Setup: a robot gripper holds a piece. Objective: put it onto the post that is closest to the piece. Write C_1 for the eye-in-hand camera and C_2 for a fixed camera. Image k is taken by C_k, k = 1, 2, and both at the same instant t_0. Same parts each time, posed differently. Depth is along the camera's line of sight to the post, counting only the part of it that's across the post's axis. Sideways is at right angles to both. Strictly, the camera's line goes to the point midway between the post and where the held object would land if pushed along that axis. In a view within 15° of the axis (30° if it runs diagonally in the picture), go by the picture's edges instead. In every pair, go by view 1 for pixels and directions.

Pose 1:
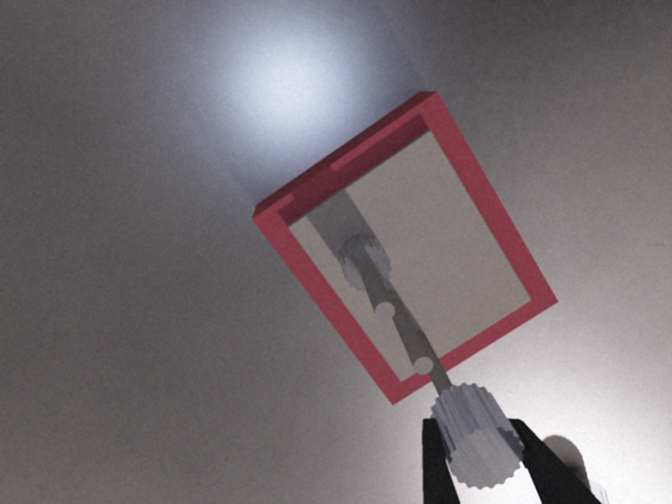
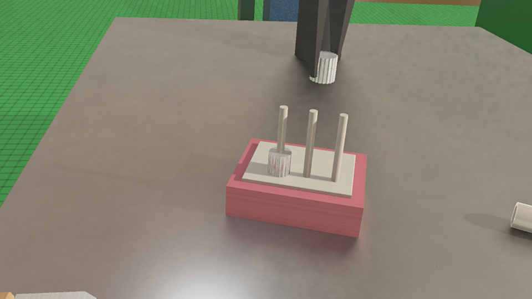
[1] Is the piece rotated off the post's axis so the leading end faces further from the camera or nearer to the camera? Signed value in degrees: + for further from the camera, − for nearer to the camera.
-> -1
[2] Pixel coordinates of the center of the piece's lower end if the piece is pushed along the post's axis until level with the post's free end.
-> [439, 366]
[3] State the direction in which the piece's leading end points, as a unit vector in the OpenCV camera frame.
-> [-0.08, -0.31, 0.95]

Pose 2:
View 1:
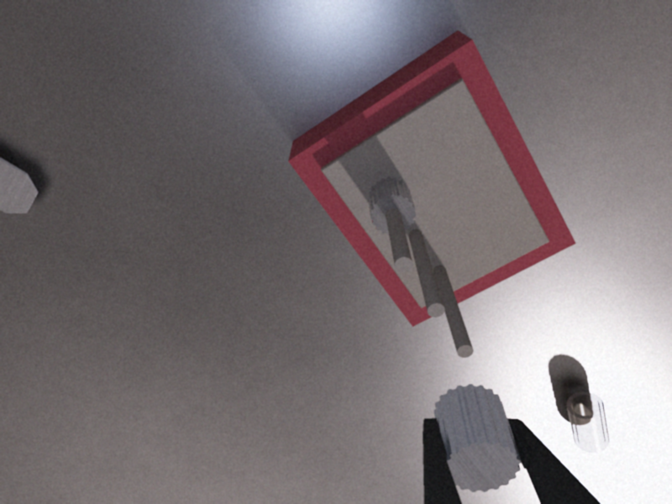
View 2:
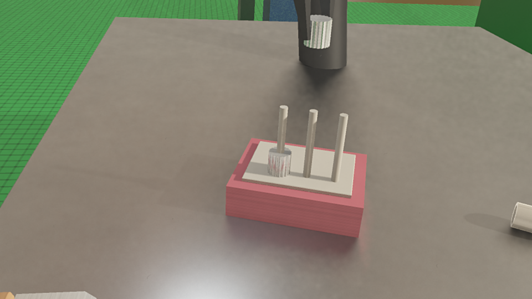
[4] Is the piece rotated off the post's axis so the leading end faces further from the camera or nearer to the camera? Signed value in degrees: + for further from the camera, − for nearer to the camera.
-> 0
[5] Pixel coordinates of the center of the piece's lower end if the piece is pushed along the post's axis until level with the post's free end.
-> [437, 301]
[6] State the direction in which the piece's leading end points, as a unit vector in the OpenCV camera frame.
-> [0.03, -0.50, 0.86]

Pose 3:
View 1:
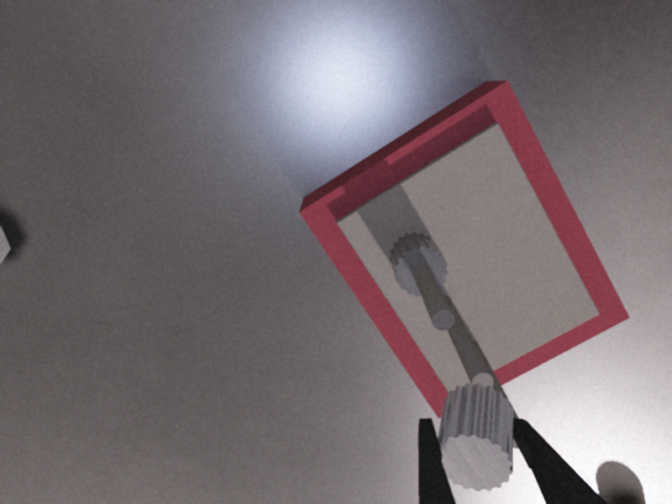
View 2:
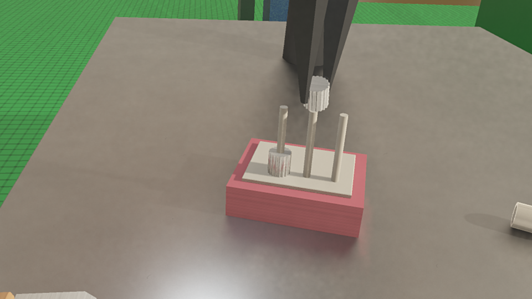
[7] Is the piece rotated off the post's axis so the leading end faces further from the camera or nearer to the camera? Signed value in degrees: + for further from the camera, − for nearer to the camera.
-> -1
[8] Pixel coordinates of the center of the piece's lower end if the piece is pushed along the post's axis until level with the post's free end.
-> [470, 393]
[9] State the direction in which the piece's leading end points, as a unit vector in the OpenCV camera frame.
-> [0.29, -0.43, 0.85]

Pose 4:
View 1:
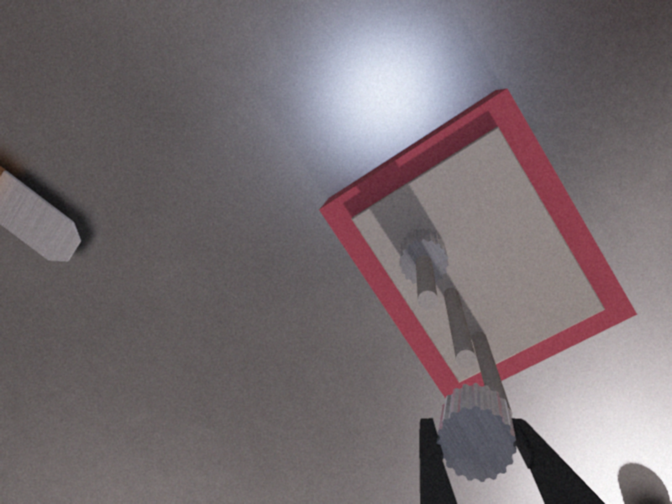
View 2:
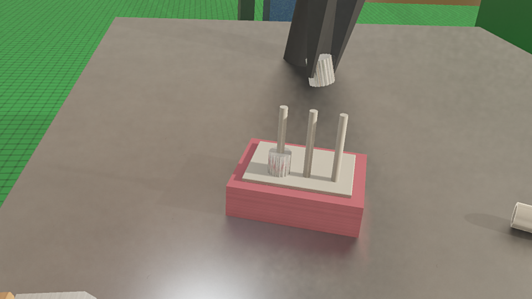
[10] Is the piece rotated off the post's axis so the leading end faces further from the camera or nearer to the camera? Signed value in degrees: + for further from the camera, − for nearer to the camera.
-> 14
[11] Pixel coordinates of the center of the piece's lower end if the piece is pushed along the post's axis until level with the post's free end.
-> [466, 372]
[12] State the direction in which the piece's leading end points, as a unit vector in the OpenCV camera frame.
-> [0.25, -0.05, 0.97]

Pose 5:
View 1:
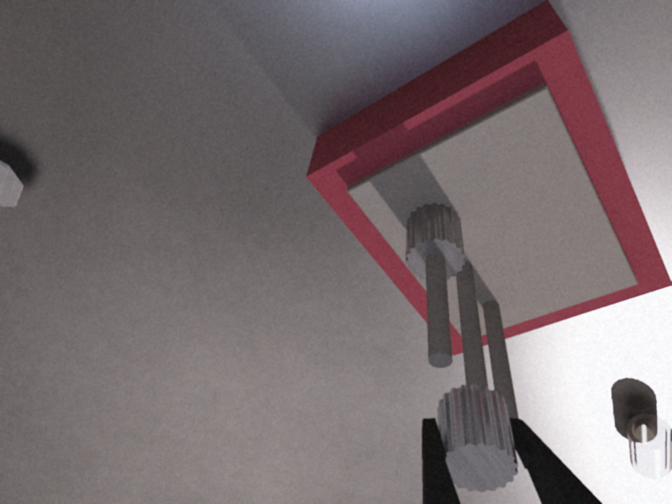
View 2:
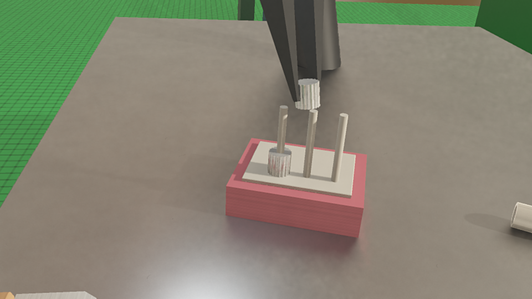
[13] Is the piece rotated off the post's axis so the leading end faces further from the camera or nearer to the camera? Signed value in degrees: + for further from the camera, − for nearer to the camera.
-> 9
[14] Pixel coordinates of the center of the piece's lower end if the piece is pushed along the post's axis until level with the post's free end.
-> [470, 397]
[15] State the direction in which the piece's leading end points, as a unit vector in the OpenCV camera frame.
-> [0.13, -0.52, 0.85]
